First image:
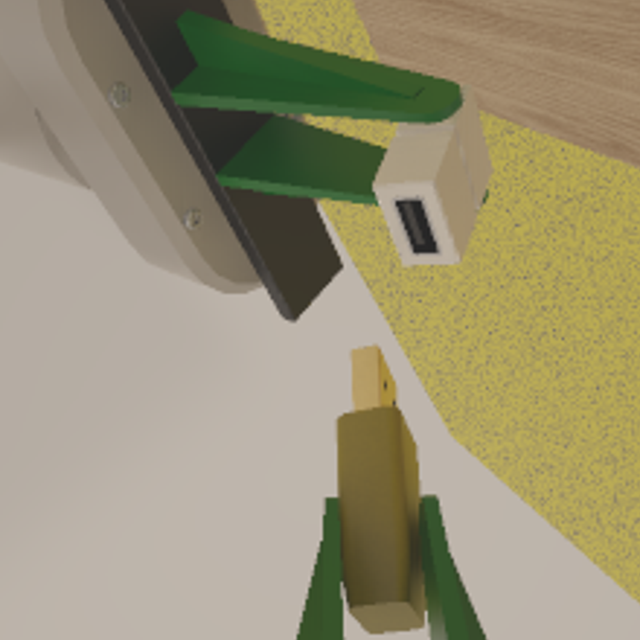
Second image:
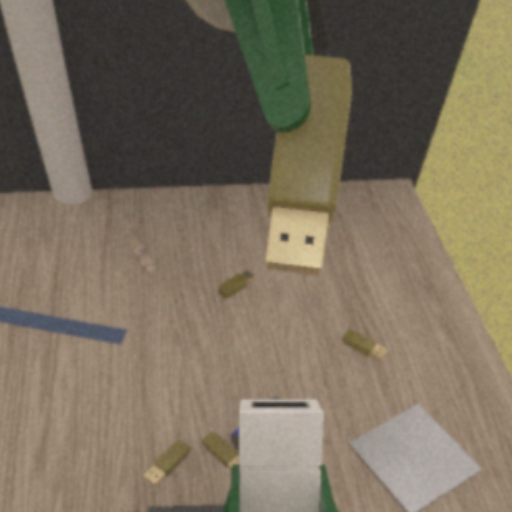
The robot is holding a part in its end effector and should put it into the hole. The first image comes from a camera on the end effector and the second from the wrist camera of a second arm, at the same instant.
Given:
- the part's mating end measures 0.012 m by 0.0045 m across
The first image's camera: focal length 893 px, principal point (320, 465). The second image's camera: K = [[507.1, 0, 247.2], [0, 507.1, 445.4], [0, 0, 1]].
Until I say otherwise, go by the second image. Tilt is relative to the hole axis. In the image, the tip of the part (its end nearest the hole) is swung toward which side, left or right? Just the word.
left

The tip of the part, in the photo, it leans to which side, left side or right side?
left

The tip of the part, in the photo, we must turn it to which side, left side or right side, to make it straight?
right

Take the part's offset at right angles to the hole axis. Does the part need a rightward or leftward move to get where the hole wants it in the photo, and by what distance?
Leftward, 2 mm

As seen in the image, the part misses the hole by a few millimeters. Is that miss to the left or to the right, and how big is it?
To the right, 2 mm

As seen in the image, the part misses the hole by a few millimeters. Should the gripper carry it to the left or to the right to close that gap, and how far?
To the left, 2 mm

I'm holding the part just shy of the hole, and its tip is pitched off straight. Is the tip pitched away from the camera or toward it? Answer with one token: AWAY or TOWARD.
TOWARD

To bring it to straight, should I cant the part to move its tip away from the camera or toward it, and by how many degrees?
Tip away from the camera, 18°
